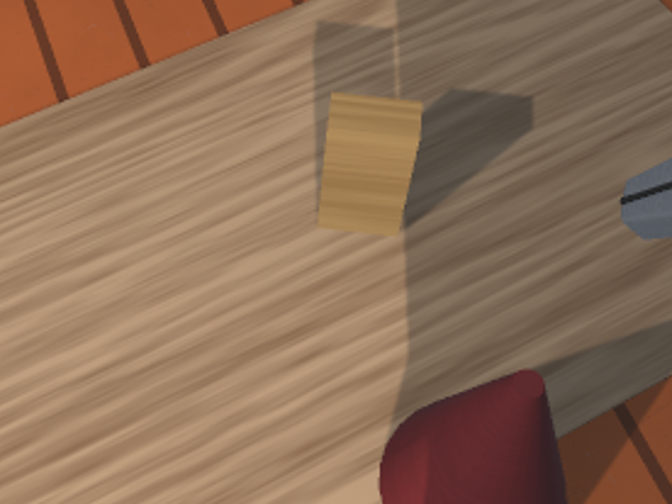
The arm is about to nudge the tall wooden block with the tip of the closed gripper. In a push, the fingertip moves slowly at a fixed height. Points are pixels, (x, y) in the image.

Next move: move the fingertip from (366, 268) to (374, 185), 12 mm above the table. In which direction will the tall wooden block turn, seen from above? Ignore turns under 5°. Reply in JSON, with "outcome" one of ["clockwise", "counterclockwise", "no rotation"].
{"outcome": "counterclockwise"}
